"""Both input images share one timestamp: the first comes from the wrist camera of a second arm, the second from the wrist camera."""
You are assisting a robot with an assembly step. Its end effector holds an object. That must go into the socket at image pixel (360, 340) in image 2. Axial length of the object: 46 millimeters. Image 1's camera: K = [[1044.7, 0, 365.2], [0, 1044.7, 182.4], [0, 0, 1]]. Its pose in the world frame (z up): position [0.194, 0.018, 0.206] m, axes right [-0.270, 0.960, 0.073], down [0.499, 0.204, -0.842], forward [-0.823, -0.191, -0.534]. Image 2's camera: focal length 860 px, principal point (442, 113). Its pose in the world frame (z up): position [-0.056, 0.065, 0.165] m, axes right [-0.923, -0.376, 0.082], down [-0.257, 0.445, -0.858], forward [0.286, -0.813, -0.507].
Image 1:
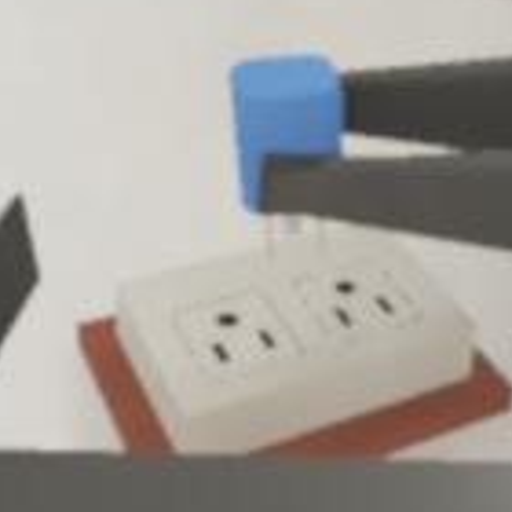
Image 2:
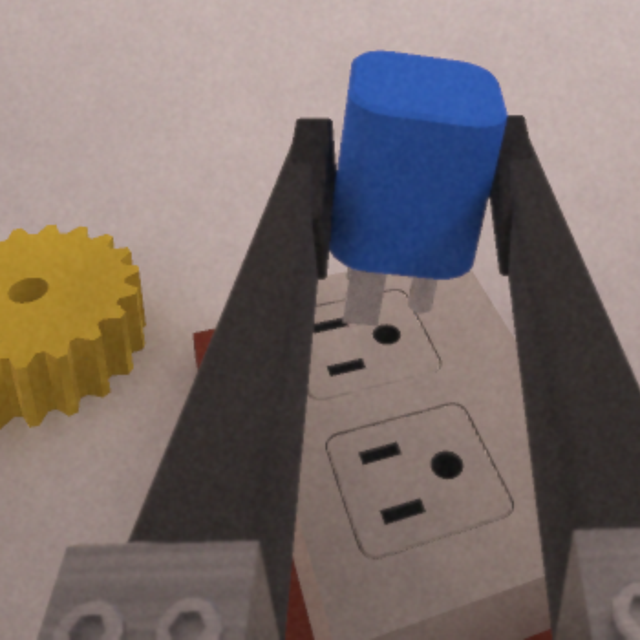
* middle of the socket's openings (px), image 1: (236, 333)
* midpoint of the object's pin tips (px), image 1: (294, 243)
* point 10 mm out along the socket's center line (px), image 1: (236, 303)
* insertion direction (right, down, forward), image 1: [-0.07, 0.84, 0.53]
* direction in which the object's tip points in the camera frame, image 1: [0.02, 0.88, 0.47]
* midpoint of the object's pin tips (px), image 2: (388, 303)
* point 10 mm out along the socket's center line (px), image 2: (362, 305)
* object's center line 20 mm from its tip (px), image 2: (404, 214)
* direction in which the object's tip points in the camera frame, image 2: [-0.17, 0.89, 0.43]
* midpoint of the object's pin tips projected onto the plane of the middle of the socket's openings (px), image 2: (382, 394)
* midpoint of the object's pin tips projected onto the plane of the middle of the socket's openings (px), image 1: (290, 318)
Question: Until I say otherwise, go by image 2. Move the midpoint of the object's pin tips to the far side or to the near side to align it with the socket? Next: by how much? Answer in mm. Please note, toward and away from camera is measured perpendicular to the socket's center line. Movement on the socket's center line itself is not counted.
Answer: 14.6 mm to the far side
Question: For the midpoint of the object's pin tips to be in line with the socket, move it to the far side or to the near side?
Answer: far side
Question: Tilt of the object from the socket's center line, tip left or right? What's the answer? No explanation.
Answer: left
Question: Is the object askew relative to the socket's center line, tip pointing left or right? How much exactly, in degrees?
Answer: 5.3° left
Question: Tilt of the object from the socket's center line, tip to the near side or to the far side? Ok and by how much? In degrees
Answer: 4.8° to the near side
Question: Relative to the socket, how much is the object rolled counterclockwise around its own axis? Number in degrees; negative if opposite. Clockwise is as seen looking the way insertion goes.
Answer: -19.6
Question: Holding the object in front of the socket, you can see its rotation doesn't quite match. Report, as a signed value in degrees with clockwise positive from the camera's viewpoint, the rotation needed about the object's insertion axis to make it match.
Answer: -19.6 degrees
